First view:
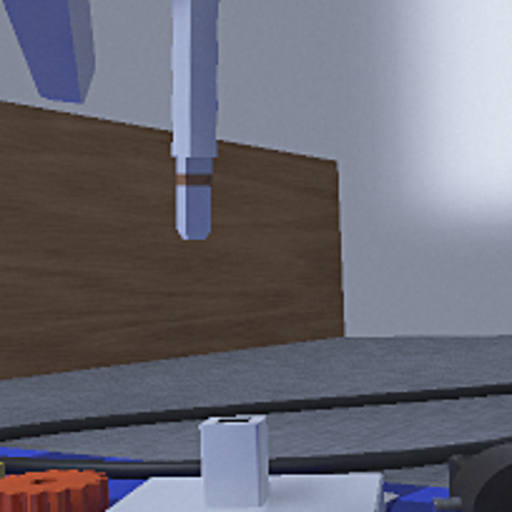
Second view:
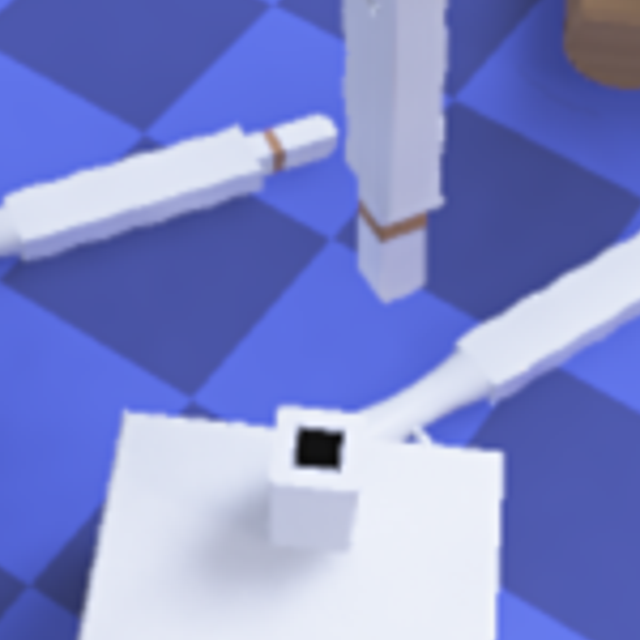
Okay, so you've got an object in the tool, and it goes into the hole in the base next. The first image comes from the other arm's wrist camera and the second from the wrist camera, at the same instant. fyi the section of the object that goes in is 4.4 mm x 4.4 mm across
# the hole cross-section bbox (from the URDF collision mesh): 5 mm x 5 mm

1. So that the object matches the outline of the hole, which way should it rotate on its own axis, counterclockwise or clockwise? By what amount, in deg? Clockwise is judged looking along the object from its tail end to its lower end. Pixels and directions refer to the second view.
Unclear from this view: probably between 55° clockwise and 26° clockwise. I'd look again from closer, or from another side.

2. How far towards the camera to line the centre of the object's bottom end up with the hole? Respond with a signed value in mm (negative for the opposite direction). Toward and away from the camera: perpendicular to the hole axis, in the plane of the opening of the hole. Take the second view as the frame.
-0.2

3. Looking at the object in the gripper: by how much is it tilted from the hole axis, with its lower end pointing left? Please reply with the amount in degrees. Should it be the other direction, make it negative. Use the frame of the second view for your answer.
-5

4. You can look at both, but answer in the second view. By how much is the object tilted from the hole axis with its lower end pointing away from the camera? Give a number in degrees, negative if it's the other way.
-7

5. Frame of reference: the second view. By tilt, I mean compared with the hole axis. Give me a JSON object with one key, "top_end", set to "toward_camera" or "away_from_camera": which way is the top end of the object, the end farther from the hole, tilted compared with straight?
{"top_end": "away_from_camera"}

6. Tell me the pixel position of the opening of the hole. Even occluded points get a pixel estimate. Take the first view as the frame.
x=233, y=420

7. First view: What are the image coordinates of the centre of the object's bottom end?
x=193, y=239

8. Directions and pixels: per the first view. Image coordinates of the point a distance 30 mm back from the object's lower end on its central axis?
x=194, y=51

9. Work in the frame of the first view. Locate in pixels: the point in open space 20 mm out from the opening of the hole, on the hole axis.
x=228, y=298

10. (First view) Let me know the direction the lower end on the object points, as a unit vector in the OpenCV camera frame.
[-0.02, 0.99, 0.16]

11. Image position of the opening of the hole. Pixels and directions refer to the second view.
x=318, y=448

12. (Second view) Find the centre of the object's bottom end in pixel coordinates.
x=391, y=288

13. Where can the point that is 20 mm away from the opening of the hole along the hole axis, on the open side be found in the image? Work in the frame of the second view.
x=328, y=341

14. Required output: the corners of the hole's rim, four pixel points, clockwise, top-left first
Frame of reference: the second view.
x=297, y=425, x=344, y=431, x=340, y=471, x=292, y=466

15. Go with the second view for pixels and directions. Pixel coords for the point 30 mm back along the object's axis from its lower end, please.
x=393, y=27

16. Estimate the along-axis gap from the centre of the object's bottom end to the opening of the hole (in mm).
30.0 mm

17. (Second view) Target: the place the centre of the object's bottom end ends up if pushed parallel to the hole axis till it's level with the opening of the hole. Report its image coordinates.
x=368, y=455

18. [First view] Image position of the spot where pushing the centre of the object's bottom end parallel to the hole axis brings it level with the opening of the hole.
x=202, y=420
